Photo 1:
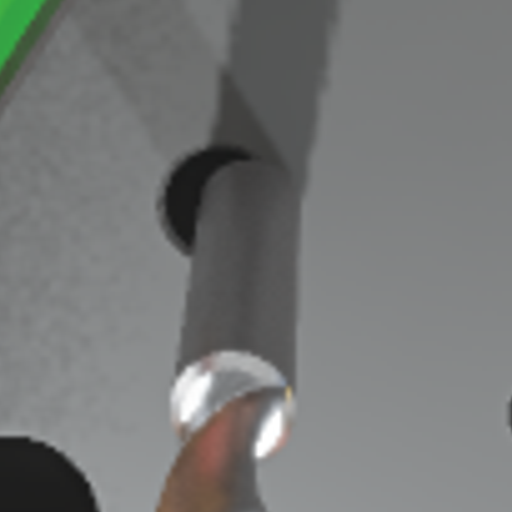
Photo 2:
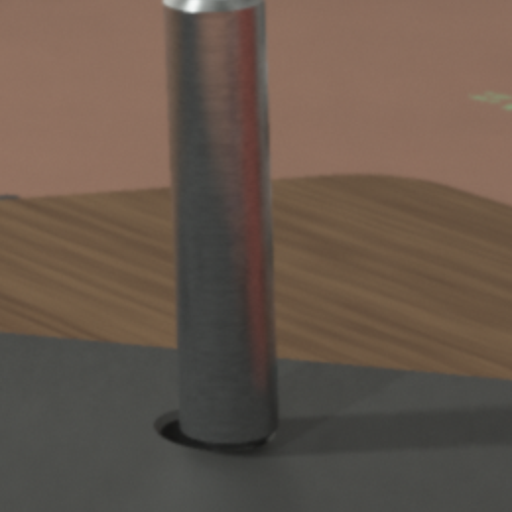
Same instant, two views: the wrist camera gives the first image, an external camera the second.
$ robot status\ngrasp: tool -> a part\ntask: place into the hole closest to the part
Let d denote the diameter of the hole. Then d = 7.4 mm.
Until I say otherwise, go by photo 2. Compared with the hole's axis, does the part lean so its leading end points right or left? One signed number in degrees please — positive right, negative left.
5
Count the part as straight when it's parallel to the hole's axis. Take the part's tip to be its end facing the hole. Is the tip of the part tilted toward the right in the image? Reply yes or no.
yes
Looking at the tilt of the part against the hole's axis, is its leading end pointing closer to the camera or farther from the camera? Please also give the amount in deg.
0°
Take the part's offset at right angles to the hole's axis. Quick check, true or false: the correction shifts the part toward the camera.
False
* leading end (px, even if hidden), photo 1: [250, 204]
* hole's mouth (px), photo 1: [218, 204]
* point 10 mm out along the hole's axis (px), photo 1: [217, 248]
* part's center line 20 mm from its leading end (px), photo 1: [239, 328]
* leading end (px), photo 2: [229, 434]
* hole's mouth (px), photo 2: [214, 428]
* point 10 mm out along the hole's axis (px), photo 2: [222, 292]
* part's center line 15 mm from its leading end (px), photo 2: [222, 227]
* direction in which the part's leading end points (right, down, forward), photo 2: [0.05, 0.97, 0.23]
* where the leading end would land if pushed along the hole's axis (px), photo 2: [229, 439]
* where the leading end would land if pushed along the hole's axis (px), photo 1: [250, 203]
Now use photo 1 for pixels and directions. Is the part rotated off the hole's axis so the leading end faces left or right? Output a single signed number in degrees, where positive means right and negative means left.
2
